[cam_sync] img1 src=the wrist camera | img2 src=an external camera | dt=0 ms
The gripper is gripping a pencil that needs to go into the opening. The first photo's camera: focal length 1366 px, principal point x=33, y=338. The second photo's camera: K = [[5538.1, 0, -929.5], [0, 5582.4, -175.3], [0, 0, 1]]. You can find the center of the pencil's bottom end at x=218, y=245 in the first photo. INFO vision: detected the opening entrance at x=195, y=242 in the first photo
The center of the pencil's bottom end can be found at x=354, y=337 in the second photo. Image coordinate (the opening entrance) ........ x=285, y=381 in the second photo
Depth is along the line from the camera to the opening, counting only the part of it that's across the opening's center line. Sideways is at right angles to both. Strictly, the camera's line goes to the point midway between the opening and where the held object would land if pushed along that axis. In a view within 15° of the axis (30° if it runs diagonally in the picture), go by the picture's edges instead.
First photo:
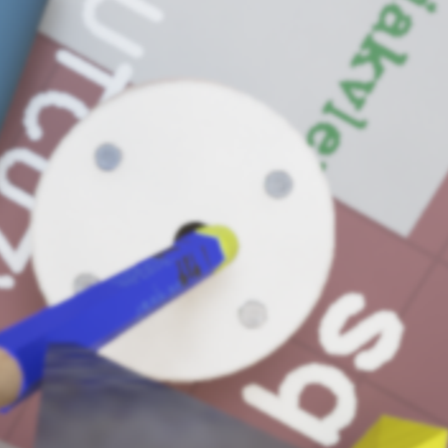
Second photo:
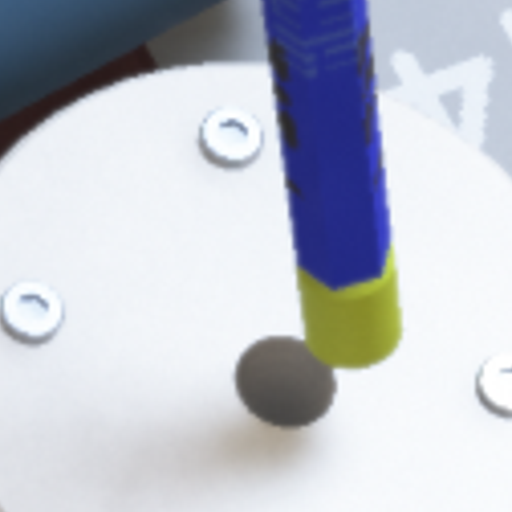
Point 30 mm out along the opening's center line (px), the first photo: x=201, y=270
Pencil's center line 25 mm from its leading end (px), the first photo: x=181, y=266
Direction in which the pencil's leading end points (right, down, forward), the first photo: [0.35, -0.20, 0.92]
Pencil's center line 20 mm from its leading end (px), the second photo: x=335, y=182
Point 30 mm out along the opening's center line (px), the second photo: x=346, y=207
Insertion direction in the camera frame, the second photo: [0.03, 0.52, 0.86]
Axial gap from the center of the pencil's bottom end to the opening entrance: 11 mm
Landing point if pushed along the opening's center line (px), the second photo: x=332, y=396
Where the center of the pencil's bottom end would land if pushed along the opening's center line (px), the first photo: x=215, y=236
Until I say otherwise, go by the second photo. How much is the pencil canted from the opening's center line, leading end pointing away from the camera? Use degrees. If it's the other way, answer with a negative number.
-5
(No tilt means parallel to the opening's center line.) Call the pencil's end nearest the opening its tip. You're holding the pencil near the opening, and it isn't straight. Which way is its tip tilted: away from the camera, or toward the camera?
toward
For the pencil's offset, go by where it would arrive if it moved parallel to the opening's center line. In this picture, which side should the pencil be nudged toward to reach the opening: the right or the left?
It should be nudged toward the left.
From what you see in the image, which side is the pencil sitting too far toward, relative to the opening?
The right
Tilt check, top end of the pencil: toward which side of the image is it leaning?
Left
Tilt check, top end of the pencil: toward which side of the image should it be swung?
Right
